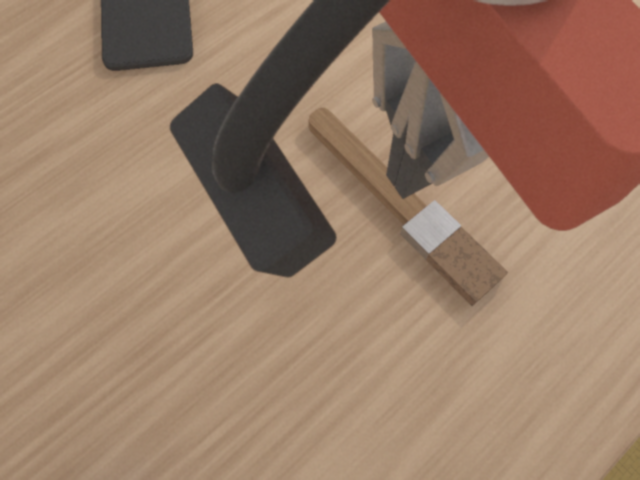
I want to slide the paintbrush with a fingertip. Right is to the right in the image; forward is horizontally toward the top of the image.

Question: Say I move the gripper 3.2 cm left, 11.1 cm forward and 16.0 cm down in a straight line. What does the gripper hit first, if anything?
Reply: The paintbrush
